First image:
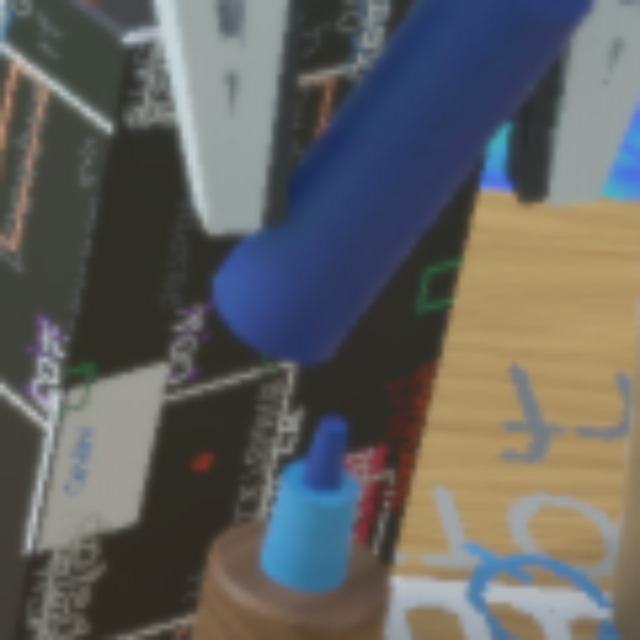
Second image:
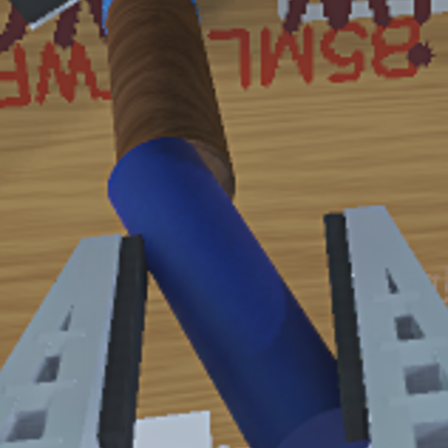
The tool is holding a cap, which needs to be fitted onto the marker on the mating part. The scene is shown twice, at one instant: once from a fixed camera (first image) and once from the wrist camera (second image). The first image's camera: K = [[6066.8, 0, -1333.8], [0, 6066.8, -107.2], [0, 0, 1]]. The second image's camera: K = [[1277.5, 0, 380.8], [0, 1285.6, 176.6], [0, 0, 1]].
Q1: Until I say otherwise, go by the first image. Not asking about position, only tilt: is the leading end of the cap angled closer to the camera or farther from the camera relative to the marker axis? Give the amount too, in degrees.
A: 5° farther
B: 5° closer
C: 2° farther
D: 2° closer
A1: A
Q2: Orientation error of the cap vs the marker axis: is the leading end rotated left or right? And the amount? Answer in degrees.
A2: 19° left
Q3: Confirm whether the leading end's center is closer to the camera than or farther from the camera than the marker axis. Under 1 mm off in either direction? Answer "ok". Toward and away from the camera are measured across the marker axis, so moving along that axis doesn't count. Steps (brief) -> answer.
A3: The first image: leading end at (272, 316), marker at (334, 424)
The second image: leading end at (154, 176), marker at (188, 255)
Let g be the gap along the axis, d the offset away from the first image's camera, and s the offset to the right in the first image
s ≈ -6.4 mm
In the first image it looks 7.4 mm out along the axis: 0.84 g + 0.54 d = 7.4
In the second image it looks -9.0 mm out along the axis: 0.57 g - 0.77 d + 0.28 s = -9.0
Solving: g = 1.9 mm, d = 10.8 mm
So: Farther
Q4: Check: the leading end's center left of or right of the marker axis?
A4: Left
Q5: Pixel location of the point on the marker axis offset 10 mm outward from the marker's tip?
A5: (357, 318)
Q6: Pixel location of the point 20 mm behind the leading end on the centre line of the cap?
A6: (398, 147)
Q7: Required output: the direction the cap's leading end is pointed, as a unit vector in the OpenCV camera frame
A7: [-0.33, 0.71, 0.63]
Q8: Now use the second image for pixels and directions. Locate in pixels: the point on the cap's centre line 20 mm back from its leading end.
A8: (229, 299)
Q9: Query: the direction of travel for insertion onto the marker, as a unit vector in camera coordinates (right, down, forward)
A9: [-0.21, -0.51, 0.83]
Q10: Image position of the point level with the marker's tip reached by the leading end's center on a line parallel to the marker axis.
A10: (153, 167)
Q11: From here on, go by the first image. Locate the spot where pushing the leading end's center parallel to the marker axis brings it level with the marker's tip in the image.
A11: (268, 336)
